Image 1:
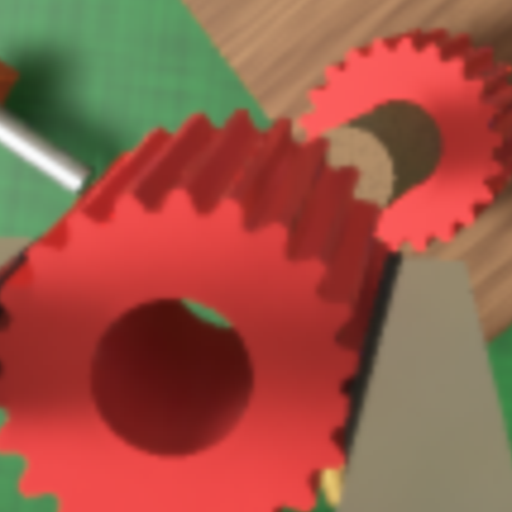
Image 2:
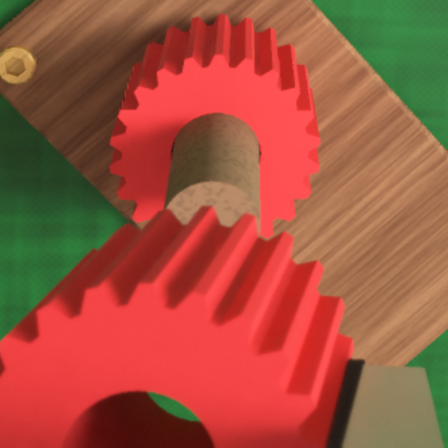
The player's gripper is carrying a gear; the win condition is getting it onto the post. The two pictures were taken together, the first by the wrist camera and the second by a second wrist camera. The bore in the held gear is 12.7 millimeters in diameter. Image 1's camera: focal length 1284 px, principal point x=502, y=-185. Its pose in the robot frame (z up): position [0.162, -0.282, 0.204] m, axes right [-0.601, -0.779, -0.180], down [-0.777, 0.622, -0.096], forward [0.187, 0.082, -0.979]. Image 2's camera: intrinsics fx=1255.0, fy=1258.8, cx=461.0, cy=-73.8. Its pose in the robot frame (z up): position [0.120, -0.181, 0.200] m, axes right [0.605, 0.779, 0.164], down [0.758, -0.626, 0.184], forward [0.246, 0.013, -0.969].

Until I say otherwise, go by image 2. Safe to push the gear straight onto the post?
Not yet. Swing the gear's tail end 11° right and 7° away from the camera, pivoting on its leading end. Shift the gear 1.9 mm away from the camera. Then guide it straight on.
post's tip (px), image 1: x=345, y=176
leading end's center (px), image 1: x=235, y=262
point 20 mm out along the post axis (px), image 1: x=288, y=211
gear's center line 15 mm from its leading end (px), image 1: x=196, y=332
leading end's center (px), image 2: x=201, y=357
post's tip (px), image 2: x=211, y=228
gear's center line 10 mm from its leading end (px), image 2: x=176, y=400
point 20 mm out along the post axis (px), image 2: x=205, y=304
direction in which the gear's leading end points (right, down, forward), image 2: [0.01, -0.05, 1.00]
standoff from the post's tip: 34.4 mm
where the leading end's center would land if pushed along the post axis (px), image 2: x=211, y=213
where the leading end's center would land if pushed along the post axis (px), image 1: x=344, y=192
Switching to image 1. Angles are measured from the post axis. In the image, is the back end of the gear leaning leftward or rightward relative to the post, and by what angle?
Rightward, 10°
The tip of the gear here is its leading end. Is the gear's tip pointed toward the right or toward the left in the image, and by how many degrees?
Toward the left, 10°
